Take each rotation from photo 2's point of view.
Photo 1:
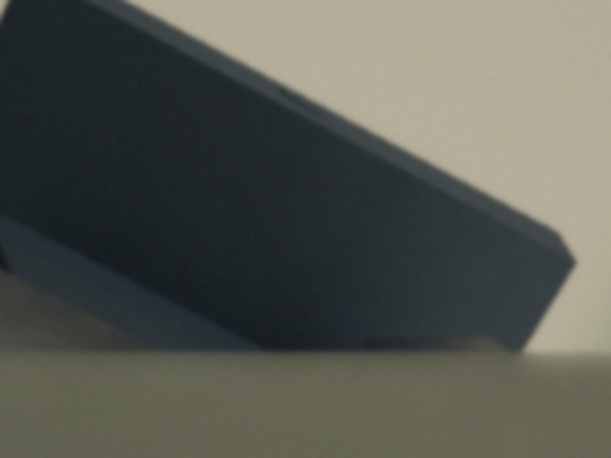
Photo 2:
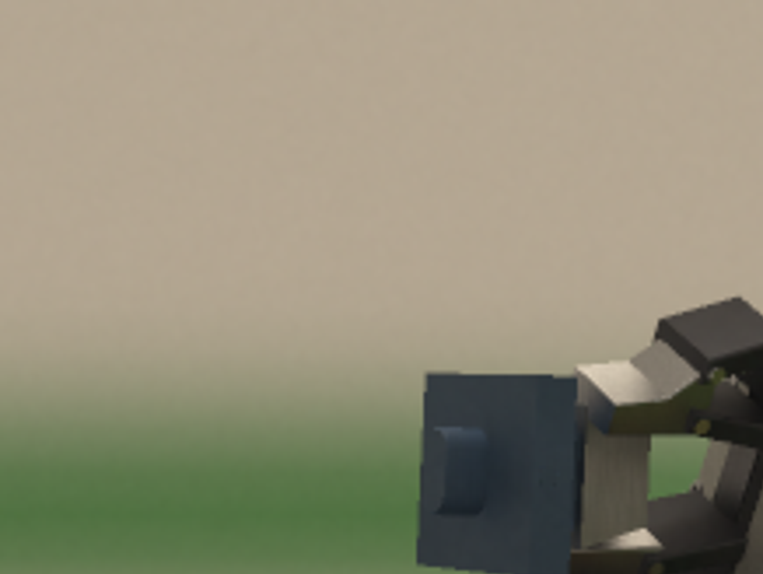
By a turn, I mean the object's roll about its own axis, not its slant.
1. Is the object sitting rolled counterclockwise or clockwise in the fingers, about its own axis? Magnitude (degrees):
Counterclockwise, 27°
